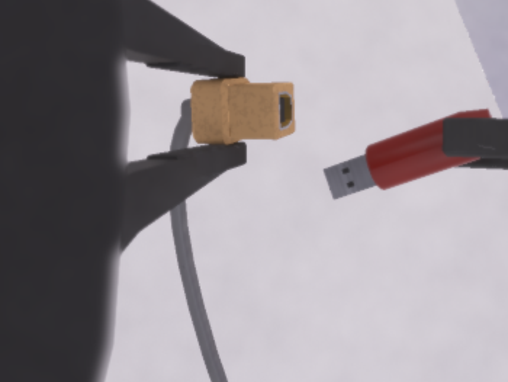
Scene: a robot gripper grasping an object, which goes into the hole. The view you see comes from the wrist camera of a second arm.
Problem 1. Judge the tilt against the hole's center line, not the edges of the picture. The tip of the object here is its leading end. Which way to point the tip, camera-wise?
Toward the camera.

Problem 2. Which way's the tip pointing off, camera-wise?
Away from the camera.

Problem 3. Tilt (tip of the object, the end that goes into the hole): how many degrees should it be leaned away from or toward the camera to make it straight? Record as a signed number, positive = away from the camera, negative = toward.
-3°

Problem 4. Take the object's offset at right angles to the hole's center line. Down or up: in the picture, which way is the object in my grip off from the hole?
down

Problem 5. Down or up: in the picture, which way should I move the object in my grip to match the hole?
up

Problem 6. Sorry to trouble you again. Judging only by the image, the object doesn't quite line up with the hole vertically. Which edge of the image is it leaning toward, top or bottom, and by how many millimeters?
Bottom, 18.3 mm

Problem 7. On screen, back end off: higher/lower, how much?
Higher, 21°

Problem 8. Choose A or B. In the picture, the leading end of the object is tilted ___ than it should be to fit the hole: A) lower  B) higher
A

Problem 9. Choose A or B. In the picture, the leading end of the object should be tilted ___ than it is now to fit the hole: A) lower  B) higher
B

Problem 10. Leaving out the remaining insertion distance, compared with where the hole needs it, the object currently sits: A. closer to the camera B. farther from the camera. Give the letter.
B
